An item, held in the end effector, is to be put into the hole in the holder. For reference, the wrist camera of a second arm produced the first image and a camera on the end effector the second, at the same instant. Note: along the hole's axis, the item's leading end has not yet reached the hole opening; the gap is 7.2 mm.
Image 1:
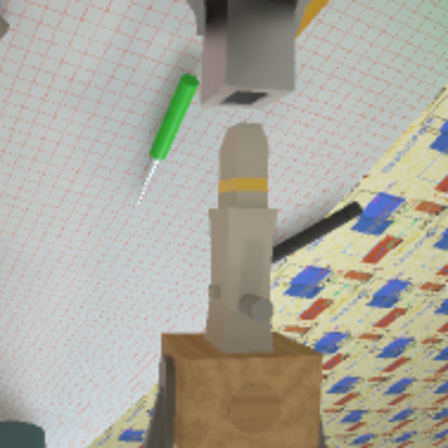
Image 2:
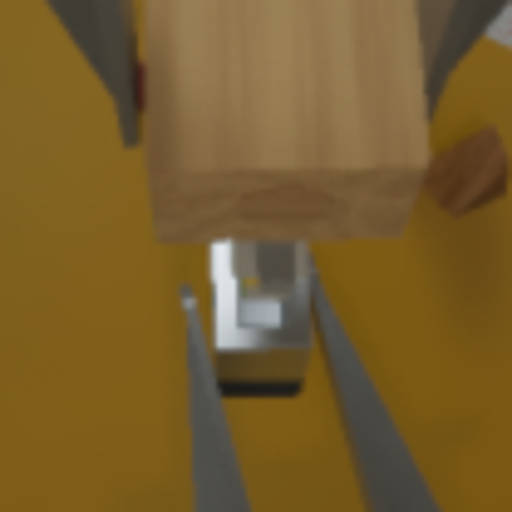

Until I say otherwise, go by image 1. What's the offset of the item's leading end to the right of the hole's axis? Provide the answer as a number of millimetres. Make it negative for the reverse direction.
0.0
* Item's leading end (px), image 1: (243,126)
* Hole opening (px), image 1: (244,99)
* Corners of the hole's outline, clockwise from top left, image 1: (219,104), (238,91), (271,93), (249,106)
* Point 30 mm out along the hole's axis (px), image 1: (241,214)
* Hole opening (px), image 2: (261,274)
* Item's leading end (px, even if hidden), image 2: (262,260)
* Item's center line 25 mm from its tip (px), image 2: (267,208)
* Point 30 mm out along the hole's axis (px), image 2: (267,213)
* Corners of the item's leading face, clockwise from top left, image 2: (246,227), (276,226), (279,294), (248,295)
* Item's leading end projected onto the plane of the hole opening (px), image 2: (261,274)
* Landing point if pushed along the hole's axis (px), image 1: (244,99)
